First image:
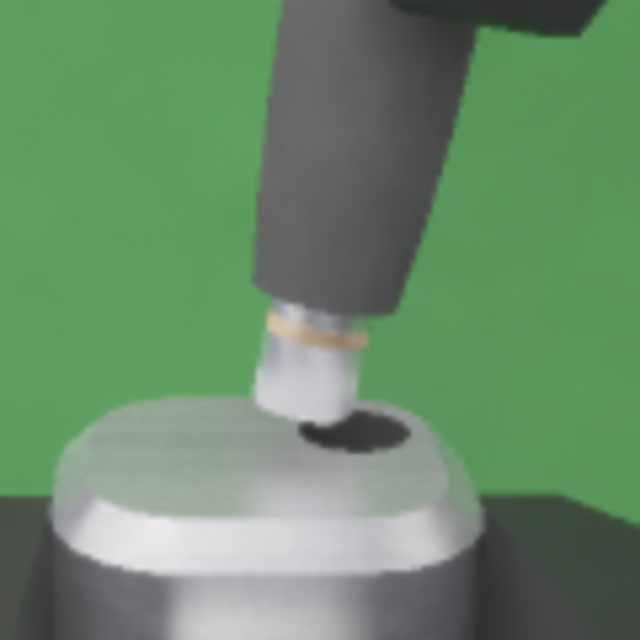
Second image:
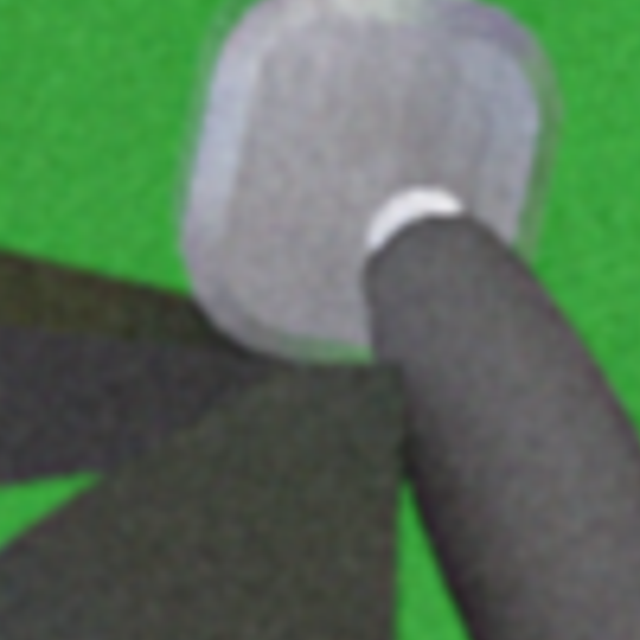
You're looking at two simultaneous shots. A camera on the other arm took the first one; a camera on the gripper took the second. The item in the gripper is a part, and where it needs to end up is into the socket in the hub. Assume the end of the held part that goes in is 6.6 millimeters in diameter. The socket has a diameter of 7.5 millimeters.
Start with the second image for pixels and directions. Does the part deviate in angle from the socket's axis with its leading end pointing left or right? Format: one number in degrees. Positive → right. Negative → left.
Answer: 0
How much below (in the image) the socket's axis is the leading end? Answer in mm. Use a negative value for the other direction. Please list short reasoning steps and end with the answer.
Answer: Leading end at (419, 234), socket at (415, 280)
Gap along the axis ≈ 2.2 mm
Pushed straight in, it lands at (413, 228)
Its miss has a component of 52.6 px up in the image
Scale that way ≈ 14.04 px/mm
Offset = 52.6 / 14.04 = 3.7 mm
So: -3.7
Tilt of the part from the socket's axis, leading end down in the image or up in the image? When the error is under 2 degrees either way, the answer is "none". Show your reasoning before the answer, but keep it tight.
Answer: Leading end at (419, 234)
30 mm back along its center line: (510, 436)
If it were straight, that would be at (514, 347)
The difference has a component of 90.6 px down in the image
At about 17.55 px/mm, that's 90.6 / 17.55 = 5.2 mm
Its rear end leans asin(5.2 / 30) = 10° that way, so its leading end points up in the image
So: up
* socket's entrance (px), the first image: (354, 430)
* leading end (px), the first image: (301, 405)
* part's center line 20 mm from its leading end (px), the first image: (361, 107)
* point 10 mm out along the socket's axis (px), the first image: (359, 287)
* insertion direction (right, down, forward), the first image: [0.00, 0.95, 0.31]
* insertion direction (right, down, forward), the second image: [-0.16, -0.15, 0.98]
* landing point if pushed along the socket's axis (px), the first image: (300, 435)
